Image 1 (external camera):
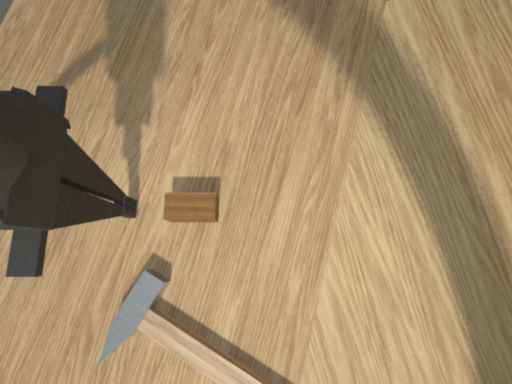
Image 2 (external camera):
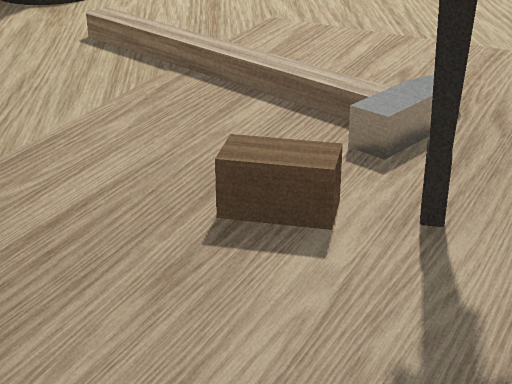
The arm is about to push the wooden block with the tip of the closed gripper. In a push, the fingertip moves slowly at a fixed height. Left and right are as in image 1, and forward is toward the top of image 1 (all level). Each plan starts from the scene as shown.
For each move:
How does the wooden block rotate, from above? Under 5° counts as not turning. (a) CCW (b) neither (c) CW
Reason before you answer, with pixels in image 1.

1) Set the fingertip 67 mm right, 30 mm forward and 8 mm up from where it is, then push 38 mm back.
Center of mass: (192, 207)
Path: (200, 177) to (199, 216)
Looking along the push, its line passes 6 mm left of the center of mass.
Pushing on the left turns it clockwise.
Answer: c

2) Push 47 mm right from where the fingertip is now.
Center of mass: (192, 207)
Path: (132, 209) to (180, 209)
The line of the push goes through the center of mass.
That leaves almost no lever to turn it.
Answer: b

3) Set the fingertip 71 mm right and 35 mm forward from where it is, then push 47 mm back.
Center of mass: (192, 207)
Path: (206, 174) to (204, 221)
Looking along the push, its line passes 10 mm left of the center of mass.
Pushing on the left turns it clockwise.
Answer: c

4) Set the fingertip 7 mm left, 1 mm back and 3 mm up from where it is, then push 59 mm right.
Center of mass: (192, 207)
Path: (123, 209) to (184, 209)
Looking along the push, its line passes 1 mm right of the center of mass.
That leaves almost no lever to turn it.
Answer: b

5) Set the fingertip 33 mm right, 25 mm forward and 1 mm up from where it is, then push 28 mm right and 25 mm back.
Center of mass: (192, 207)
Path: (167, 183) to (195, 209)
The line of the push goes through the center of mass.
The fingertip meets that side 48° from head-on, so it slides along it, and the force ends up right of the center of mass.
That turns it counterclockwise.
Answer: a

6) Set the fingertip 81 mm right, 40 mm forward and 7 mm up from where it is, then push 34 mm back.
Center of mass: (192, 207)
Path: (214, 167) to (213, 202)
Looking along the push, its line passes 19 mm left of the center of mass.
Pushing on the left turns it clockwise.
Answer: c
